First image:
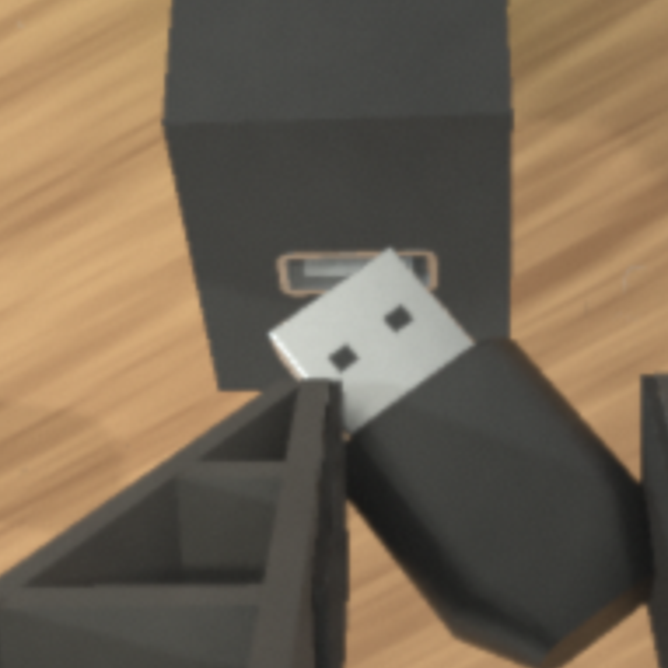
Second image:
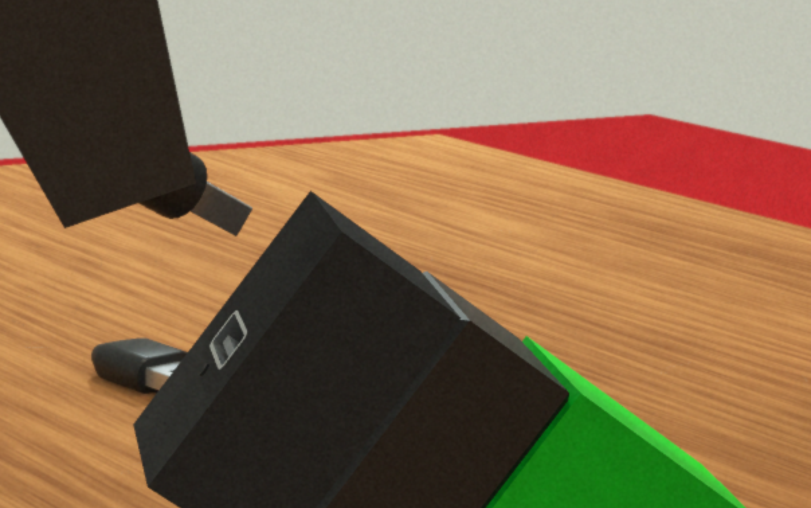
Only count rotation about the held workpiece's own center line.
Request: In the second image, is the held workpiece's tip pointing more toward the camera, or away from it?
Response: away

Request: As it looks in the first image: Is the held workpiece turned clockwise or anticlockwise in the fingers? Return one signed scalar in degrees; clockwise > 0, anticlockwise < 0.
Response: -8

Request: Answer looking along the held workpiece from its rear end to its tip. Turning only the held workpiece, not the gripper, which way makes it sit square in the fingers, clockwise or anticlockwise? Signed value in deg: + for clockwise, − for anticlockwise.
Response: 8

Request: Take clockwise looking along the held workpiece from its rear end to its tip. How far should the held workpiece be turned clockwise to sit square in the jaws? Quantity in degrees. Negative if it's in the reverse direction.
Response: 8

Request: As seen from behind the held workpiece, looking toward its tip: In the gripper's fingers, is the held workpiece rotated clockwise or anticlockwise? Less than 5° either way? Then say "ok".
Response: anticlockwise
